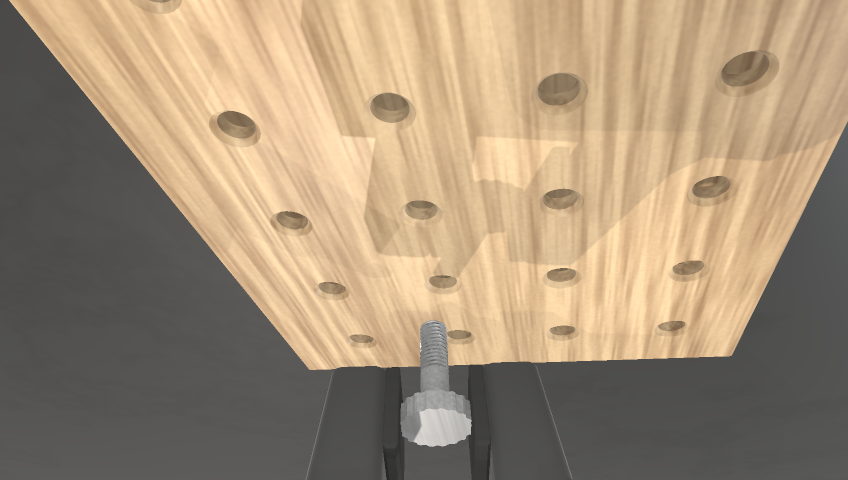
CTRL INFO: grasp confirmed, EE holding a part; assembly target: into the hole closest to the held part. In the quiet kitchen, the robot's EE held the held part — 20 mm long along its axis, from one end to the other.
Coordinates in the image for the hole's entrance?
[442, 285]
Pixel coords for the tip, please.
[433, 328]
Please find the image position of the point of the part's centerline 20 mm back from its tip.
[436, 426]
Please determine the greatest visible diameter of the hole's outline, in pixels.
28 px
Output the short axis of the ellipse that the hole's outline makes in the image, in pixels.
14 px
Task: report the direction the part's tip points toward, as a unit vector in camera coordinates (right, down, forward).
[-0.01, -0.69, 0.72]
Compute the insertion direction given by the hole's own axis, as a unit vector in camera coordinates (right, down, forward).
[0.05, -0.82, 0.58]
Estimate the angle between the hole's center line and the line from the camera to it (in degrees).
58.9°
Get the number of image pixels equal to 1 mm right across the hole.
5.3
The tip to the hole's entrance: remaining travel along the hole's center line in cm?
0.77 cm
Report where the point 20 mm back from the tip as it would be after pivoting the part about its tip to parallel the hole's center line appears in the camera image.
[428, 436]
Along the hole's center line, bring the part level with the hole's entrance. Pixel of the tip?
[434, 292]
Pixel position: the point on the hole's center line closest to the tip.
[441, 321]
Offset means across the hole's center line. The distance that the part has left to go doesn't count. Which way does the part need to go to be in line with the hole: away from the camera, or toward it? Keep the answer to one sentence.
It needs to go toward the camera.
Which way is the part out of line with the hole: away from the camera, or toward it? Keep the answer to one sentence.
It is out of line away from the camera.
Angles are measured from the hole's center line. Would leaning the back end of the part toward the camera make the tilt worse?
Yes
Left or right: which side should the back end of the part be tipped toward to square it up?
Left
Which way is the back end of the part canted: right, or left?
It's canted right.
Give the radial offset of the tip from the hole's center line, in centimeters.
0.30 cm
